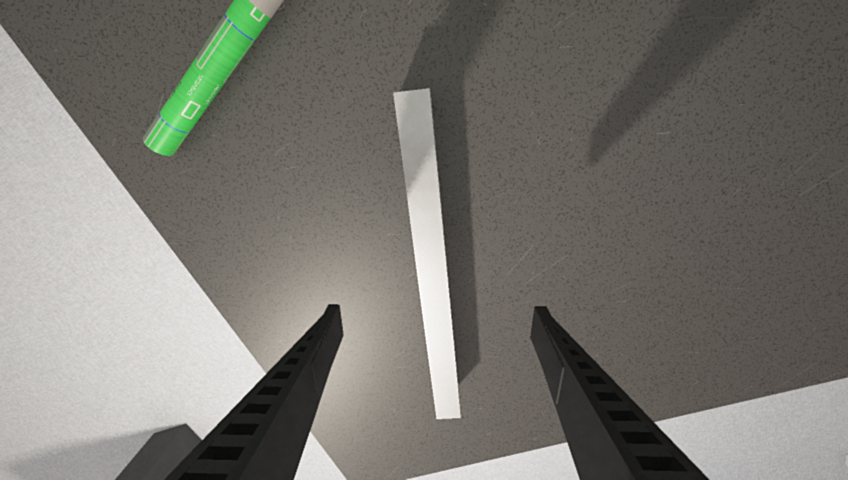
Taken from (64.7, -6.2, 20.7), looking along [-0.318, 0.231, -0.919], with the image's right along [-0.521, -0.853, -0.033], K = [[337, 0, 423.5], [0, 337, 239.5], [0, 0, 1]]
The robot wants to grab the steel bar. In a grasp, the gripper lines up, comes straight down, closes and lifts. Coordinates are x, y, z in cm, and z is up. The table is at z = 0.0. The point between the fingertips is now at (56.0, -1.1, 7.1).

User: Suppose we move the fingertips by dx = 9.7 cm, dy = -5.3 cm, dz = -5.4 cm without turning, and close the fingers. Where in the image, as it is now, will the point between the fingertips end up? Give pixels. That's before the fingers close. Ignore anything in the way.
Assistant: (428, 77)

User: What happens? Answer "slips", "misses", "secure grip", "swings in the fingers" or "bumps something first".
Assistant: swings in the fingers

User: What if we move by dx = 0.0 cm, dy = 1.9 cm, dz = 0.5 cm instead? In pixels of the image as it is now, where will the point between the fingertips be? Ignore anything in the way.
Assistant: (403, 342)

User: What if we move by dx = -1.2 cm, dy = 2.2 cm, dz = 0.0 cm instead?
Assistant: (411, 355)

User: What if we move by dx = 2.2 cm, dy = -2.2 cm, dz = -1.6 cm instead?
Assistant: (451, 252)

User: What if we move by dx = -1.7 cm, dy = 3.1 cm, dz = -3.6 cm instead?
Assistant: (408, 325)
